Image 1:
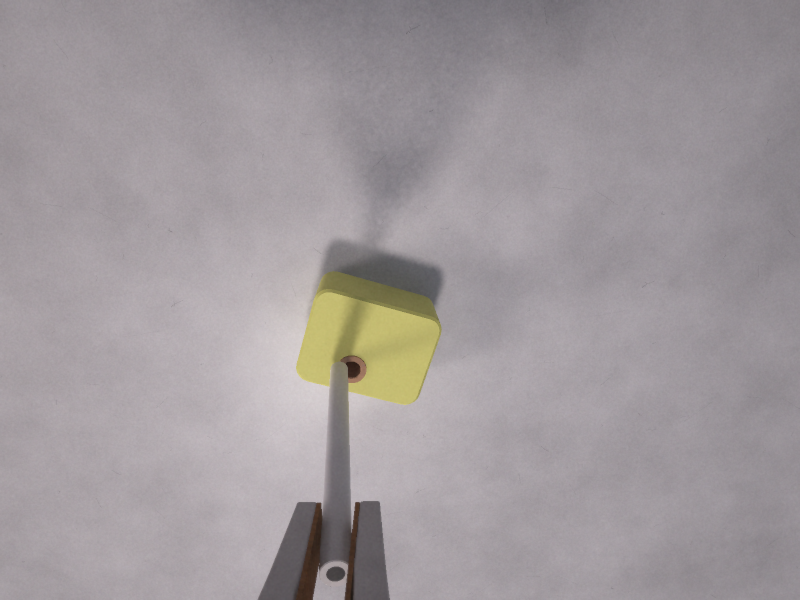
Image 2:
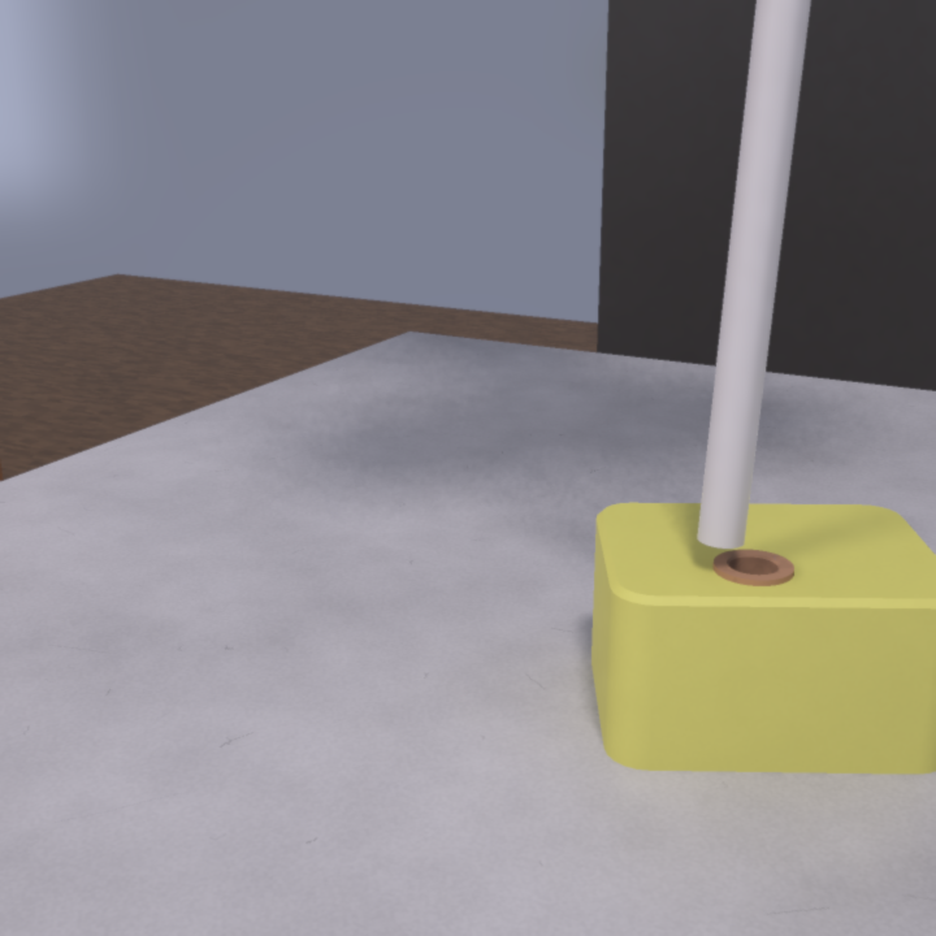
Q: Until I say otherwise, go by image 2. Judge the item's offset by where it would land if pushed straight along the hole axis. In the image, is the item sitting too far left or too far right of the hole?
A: Left
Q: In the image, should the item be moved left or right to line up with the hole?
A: Right
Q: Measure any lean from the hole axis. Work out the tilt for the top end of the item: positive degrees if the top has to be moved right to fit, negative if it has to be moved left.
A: -2°
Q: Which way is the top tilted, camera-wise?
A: Away from the camera.
